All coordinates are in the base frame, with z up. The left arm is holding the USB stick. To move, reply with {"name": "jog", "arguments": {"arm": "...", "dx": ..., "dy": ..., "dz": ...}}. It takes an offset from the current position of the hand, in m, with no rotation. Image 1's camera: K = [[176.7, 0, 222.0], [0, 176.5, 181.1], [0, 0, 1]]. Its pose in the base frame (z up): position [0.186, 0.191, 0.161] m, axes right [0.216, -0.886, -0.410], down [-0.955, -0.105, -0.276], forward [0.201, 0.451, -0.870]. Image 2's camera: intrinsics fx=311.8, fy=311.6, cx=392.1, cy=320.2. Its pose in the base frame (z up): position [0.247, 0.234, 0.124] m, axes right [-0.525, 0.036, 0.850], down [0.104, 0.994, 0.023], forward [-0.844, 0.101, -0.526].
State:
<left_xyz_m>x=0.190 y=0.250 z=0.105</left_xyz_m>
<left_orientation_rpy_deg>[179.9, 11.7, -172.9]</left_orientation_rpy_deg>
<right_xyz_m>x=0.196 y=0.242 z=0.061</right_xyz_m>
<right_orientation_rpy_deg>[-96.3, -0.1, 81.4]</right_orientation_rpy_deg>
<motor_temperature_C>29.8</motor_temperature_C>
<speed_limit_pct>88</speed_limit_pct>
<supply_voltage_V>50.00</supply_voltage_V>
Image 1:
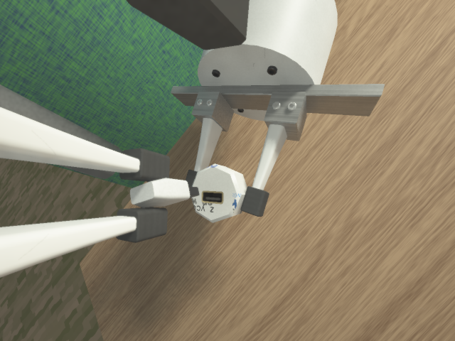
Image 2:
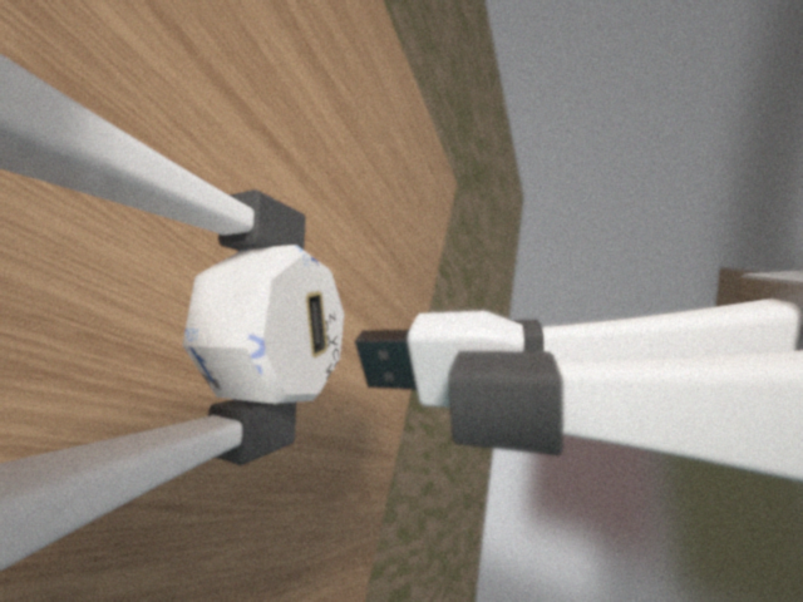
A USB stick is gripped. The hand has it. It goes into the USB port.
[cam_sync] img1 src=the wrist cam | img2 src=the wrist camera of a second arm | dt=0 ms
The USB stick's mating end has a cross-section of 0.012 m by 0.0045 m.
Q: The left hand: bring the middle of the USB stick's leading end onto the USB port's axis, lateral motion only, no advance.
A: {"name": "jog", "arguments": {"arm": "left", "dx": -0.001, "dy": -0.007, "dz": 0.000}}
